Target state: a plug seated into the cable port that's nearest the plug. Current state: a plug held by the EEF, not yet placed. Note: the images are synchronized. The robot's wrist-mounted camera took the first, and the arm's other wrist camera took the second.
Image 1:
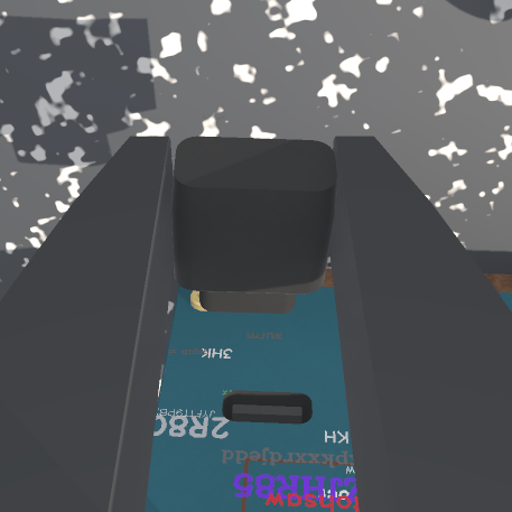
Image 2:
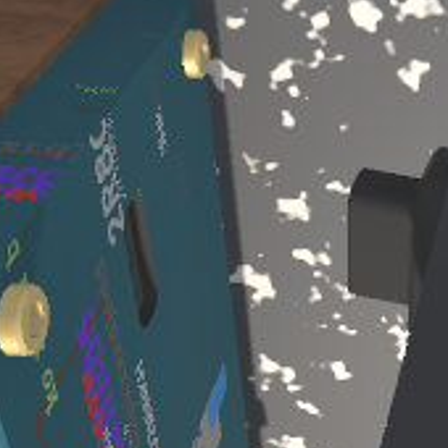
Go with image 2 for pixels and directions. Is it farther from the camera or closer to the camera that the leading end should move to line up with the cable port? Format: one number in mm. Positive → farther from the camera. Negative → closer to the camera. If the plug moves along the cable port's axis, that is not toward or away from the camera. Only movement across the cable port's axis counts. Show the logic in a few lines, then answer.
Image 2: leading end at (355, 232), cable port at (141, 262)
Image 1: leading end at (247, 297), cable port at (267, 406)
Let g be the gap along the axis, d the offset away from image 2's camera, and s the offset downward in image 2
s ≈ -4.3 mm
In image 2 it looks 20.5 mm out along the axis: 0.95 g + 0.31 d + 0.01 s = 20.5
In image 1 it looks -3.3 mm across the axis (right is positive): 0.58 d + 0.81 s = -3.3
Solving: g = 21.5 mm, d = 0.3 mm
Answer: -0.3
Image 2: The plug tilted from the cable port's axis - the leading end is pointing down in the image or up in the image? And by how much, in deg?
8° up
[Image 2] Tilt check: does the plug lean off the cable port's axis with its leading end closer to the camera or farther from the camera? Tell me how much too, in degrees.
6° farther
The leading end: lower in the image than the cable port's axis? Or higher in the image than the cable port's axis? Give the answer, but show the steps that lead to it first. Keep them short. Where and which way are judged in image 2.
Leading end at (355, 232), cable port at (141, 262)
Gap along the axis ≈ 21.5 mm
Pushed straight in, it lands at (145, 220)
Its miss has a component of 41.9 px up in the image
Scale that way ≈ 9.68 px/mm
Offset = 41.9 / 9.68 = 4.3 mm
Answer: higher
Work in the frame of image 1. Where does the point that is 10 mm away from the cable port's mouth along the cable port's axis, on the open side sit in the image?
(268, 364)
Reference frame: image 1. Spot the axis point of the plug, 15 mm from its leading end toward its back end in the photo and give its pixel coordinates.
(251, 230)
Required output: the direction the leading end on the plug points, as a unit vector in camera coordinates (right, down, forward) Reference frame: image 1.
[-0.04, 0.69, 0.72]
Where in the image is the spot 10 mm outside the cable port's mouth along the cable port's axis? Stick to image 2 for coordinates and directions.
(240, 267)
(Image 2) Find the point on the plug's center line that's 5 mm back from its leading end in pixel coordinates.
(402, 241)
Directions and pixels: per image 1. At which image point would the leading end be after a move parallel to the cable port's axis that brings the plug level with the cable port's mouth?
(247, 392)
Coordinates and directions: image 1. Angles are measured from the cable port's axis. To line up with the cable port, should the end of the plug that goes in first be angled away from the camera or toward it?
toward
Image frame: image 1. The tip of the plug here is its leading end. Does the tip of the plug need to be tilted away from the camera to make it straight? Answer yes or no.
no
